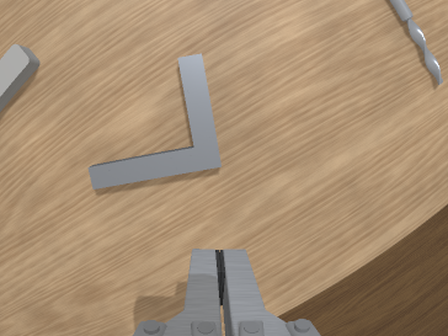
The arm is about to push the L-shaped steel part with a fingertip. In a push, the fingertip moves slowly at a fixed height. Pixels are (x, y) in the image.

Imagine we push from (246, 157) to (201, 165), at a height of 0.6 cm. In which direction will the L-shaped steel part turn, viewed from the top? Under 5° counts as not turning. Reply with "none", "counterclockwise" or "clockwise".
clockwise

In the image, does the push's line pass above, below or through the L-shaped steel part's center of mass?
Below it
